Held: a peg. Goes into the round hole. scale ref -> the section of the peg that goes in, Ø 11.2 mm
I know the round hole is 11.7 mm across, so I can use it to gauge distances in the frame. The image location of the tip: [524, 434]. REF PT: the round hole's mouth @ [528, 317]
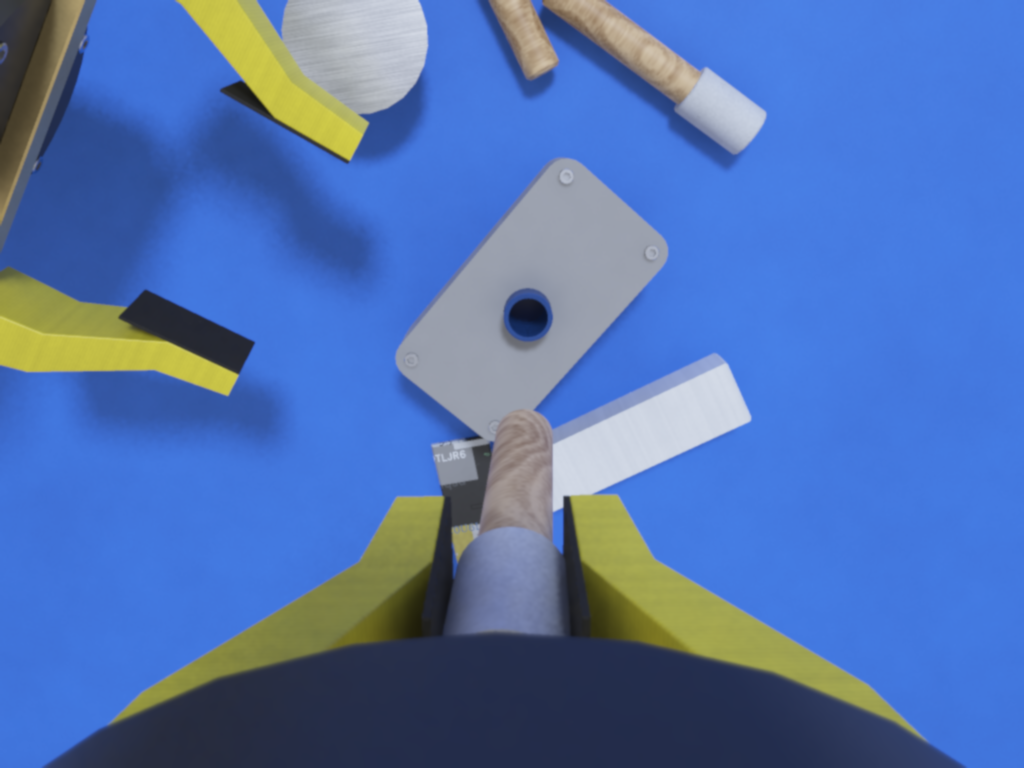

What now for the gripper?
Tilt the peg's rear end 3 degrees right and 2 degrees toward the top of the picture, pivoting on its tip. Move the peg 3 mm right and 6 mm toward the top of the picture. Then push it straight in.

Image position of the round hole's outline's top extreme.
[528, 298]

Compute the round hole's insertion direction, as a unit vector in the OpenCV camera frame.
[0.00, -0.28, 0.96]

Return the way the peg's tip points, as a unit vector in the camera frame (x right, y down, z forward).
[0.05, -0.32, 0.95]

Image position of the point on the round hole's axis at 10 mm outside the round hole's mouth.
[529, 324]

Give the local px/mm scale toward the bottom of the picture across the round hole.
3.3

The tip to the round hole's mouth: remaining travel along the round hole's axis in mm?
Hard to tell when looking along the axis: about 70 to 95 mm. A side view would settle it.

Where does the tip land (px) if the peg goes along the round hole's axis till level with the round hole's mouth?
[519, 338]

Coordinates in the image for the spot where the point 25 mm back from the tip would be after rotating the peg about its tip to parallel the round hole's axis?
[527, 484]
